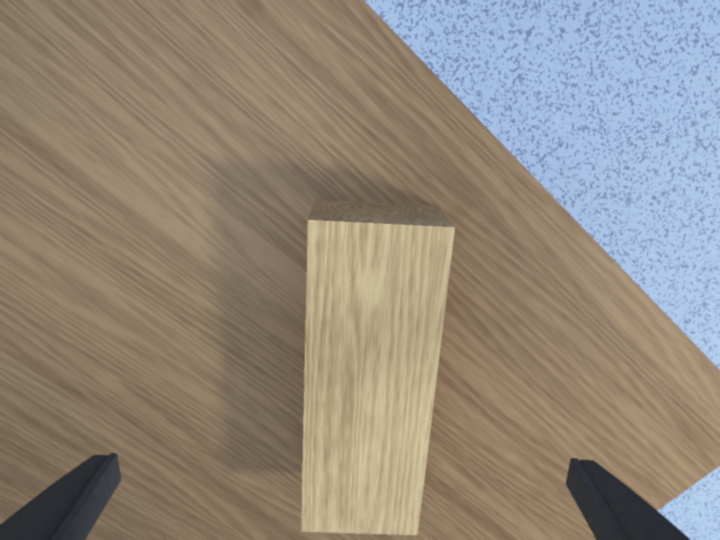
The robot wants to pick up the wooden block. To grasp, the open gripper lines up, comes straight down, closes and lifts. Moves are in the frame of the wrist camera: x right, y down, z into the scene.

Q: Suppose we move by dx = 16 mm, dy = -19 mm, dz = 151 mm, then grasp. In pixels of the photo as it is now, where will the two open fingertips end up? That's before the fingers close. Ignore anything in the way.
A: (289, 315) and (477, 318)

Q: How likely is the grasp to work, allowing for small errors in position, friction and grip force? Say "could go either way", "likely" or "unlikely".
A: likely

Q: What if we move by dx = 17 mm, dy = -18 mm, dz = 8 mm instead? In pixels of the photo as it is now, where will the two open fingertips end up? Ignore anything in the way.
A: (208, 373) and (622, 379)

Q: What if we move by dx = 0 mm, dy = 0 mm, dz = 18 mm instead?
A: (153, 438) and (538, 442)

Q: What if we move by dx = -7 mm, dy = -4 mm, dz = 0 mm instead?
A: (87, 448) and (535, 453)

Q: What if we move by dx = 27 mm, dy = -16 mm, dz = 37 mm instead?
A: (271, 361) and (605, 366)
